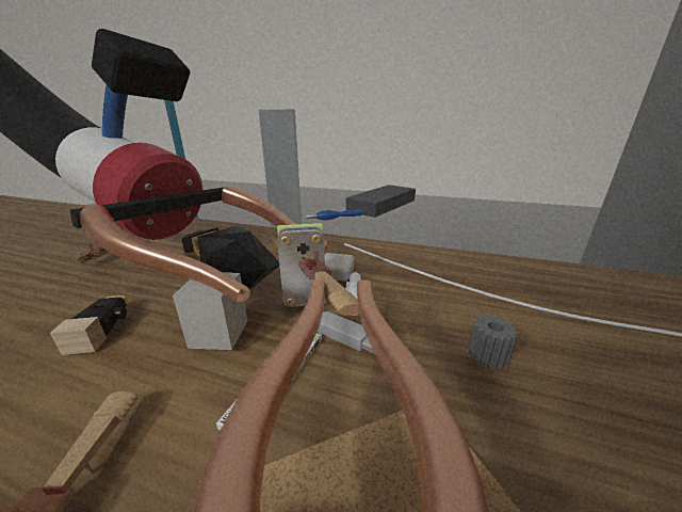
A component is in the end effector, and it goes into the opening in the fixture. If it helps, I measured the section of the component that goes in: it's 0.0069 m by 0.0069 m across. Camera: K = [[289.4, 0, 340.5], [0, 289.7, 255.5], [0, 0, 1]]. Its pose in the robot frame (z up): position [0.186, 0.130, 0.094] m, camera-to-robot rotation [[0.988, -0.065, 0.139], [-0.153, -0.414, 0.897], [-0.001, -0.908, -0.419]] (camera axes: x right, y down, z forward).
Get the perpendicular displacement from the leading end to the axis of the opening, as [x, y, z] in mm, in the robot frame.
[-1.0, 0.0, 2.1]

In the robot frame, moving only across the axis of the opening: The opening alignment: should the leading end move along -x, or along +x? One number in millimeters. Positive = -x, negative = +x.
1.0

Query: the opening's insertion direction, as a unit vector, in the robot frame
[0.00, 1.00, 0.00]

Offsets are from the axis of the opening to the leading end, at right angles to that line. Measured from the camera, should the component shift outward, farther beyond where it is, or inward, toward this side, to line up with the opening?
Inward

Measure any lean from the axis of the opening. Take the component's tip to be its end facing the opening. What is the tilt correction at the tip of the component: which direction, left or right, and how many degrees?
Right, 17°

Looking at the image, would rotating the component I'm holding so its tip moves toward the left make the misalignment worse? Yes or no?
Yes

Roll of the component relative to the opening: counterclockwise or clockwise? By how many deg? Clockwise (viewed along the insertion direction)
Can't tell exactly from this view: somewhere between 24 deg clockwise and 4 deg counterclockwise. A closer look or another angle would help.

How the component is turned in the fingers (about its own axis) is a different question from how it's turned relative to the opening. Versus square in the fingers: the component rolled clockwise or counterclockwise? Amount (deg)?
Hard to tell from this view: somewhere between 27 deg clockwise and 1 deg counterclockwise. A closer look or another angle would help.
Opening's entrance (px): (303, 248)
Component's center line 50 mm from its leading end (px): (337, 293)
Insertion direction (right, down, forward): [-0.15, -0.41, 0.90]
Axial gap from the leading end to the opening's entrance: 12.1 mm
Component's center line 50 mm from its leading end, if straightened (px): (310, 299)
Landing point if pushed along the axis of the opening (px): (305, 251)
